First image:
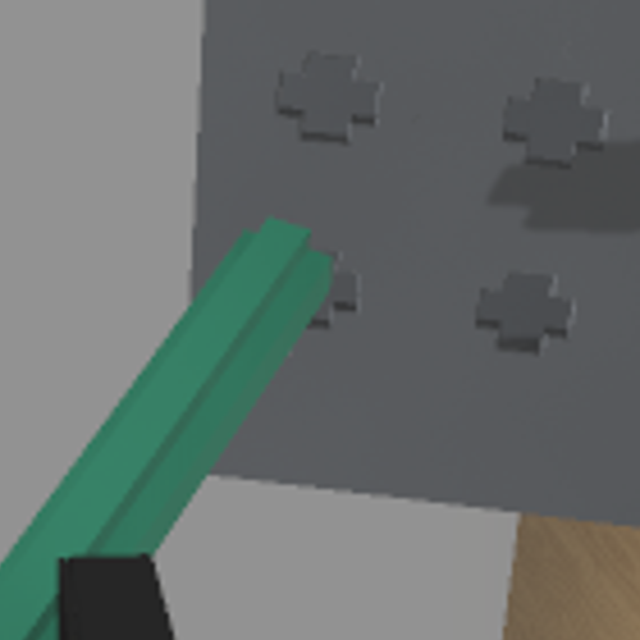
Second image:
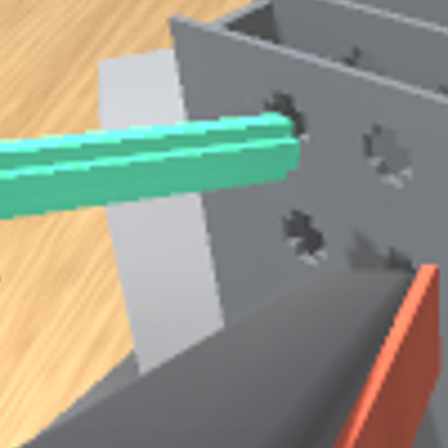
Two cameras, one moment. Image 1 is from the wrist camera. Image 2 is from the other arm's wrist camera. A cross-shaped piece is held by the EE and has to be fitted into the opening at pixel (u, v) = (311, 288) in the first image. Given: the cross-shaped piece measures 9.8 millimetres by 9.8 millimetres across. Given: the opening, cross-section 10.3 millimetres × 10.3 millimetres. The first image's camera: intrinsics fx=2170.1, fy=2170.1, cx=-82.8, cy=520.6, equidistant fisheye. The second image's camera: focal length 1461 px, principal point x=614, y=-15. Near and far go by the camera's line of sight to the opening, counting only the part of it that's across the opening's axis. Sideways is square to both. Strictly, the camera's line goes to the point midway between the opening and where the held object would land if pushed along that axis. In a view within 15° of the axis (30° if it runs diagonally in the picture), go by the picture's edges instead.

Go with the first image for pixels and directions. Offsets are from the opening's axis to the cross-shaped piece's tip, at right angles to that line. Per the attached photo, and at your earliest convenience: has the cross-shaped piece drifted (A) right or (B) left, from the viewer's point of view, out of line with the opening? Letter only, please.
B

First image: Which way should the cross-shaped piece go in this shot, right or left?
It should go right.

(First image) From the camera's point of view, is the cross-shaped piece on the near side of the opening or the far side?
The near side.

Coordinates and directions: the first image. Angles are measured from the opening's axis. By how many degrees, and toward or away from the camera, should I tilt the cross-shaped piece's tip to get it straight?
8 degrees, away from the camera.

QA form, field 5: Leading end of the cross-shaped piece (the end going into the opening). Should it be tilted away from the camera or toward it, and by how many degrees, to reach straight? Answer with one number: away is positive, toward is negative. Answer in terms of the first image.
8°

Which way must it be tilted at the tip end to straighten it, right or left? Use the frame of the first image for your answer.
left
